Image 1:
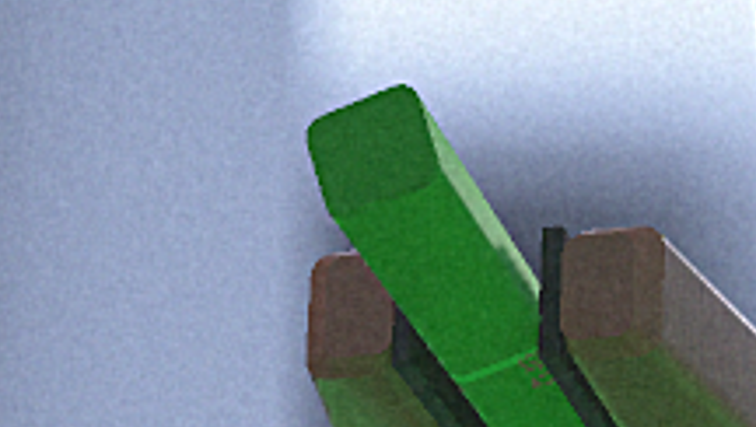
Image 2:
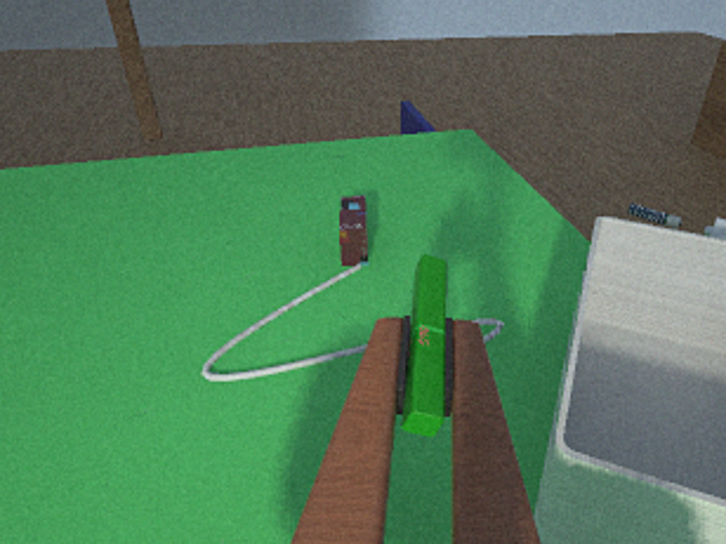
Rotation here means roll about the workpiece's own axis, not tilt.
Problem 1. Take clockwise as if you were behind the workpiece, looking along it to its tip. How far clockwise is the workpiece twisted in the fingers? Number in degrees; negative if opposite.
19
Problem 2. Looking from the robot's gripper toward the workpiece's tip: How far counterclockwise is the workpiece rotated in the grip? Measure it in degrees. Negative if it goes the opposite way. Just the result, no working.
-19
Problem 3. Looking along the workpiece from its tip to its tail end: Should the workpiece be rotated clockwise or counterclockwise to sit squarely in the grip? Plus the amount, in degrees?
clockwise, 19°
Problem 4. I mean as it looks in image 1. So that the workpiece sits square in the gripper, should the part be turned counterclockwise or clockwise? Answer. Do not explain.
clockwise
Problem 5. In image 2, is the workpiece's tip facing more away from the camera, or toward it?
away
